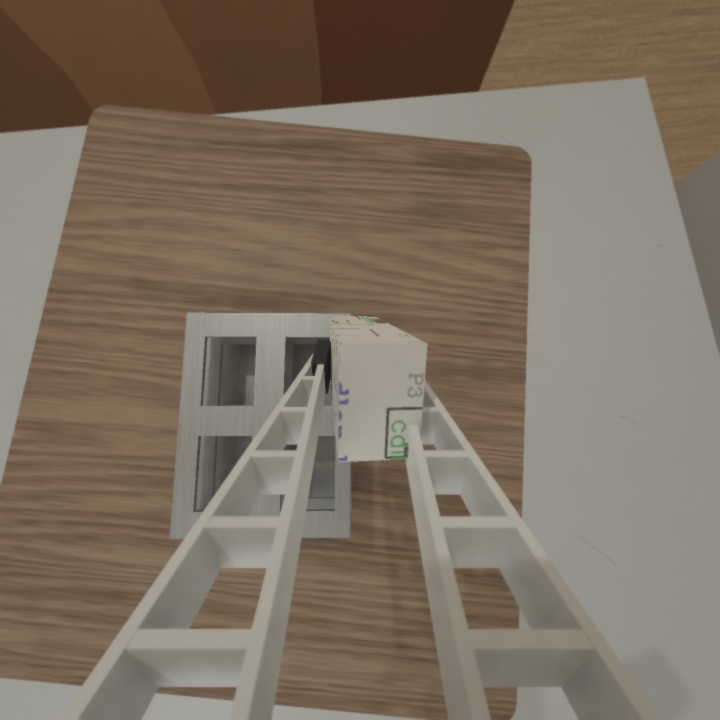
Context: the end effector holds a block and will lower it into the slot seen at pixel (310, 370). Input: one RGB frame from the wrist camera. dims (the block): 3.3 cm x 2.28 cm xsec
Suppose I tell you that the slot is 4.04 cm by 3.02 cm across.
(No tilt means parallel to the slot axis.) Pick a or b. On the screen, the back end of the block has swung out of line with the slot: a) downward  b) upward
a
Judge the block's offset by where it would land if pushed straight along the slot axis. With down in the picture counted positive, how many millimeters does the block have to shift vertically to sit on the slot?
9.1 mm
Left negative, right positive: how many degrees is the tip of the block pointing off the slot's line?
-6°
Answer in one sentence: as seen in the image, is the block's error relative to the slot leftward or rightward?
Its error is rightward.
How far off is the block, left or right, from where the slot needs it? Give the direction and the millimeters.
24.6 mm right
